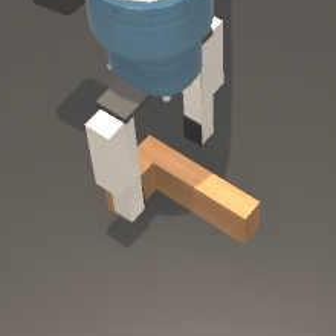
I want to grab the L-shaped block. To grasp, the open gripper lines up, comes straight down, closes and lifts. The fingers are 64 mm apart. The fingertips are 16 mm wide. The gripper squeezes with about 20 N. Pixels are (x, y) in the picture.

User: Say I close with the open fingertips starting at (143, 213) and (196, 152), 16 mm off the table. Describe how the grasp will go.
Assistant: It's held firmly, and lifts cleanly.
